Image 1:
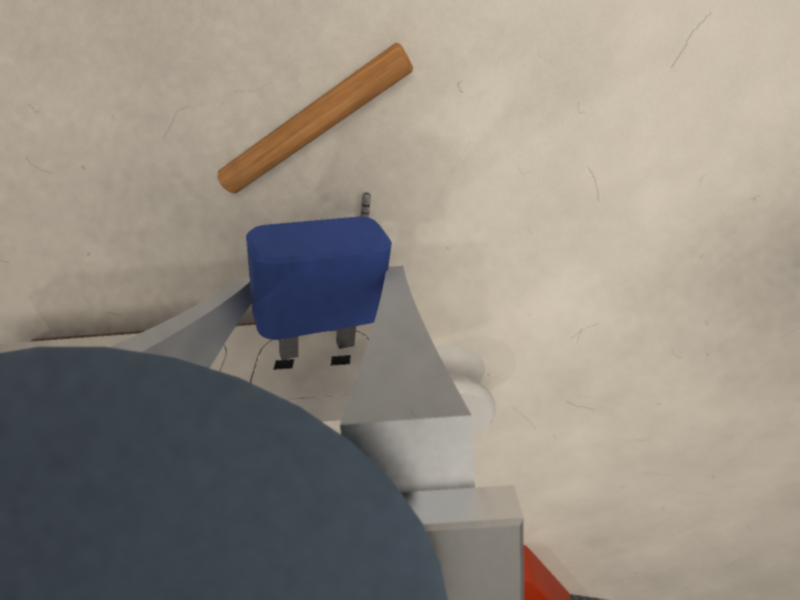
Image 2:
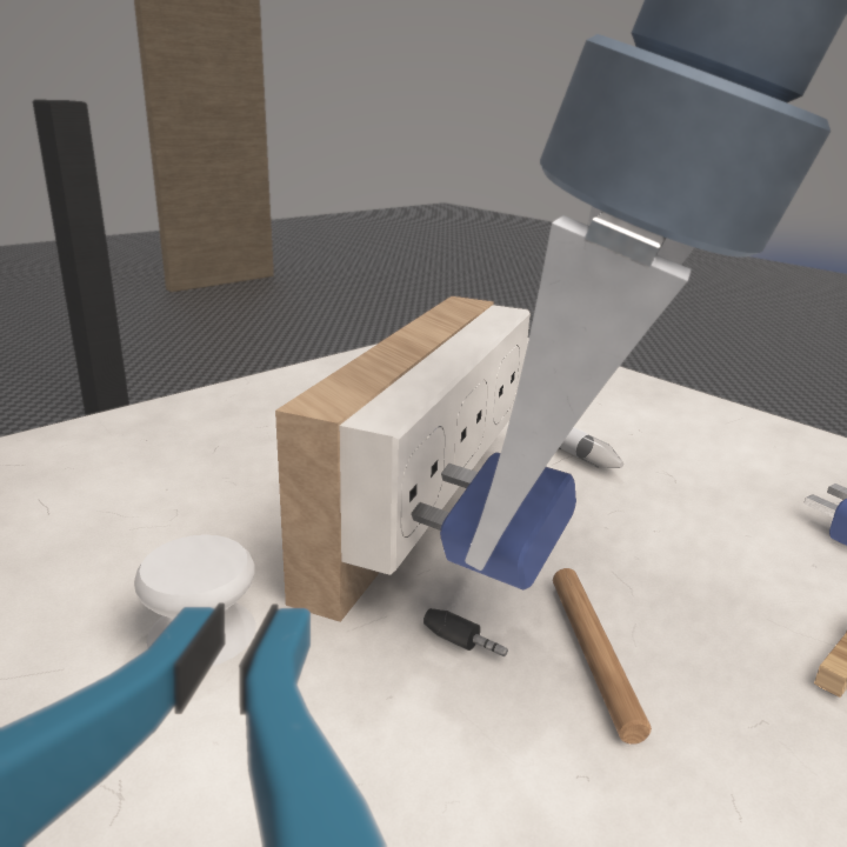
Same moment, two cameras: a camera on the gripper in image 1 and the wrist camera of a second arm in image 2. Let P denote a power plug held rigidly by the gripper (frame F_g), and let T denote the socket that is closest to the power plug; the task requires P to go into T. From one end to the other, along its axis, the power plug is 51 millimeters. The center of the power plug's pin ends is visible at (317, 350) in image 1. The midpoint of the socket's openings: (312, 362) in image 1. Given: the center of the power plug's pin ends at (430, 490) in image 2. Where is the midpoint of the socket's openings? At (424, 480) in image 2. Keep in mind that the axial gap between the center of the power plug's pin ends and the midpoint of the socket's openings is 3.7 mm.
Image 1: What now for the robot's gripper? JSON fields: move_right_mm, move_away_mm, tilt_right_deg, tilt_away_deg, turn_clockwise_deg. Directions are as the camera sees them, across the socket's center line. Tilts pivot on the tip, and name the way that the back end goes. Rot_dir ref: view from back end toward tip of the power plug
{"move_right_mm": -3.0, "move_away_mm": -1.6, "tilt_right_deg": -11, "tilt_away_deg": 4, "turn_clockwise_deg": 22}
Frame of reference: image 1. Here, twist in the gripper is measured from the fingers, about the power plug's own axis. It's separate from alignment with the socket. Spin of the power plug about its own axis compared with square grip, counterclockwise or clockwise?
Counterclockwise
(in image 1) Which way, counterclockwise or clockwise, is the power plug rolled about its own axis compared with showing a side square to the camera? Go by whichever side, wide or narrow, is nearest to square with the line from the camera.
Counterclockwise
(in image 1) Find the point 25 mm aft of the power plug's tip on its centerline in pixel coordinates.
(319, 299)
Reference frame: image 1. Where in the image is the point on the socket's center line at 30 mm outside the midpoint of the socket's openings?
(295, 300)
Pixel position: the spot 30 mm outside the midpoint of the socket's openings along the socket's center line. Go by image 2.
(497, 497)
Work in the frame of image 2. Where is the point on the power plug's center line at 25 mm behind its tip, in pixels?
(486, 509)
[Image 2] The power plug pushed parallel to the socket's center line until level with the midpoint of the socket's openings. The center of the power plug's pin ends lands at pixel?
(421, 488)
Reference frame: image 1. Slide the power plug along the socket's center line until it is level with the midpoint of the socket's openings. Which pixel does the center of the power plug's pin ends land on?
(319, 357)
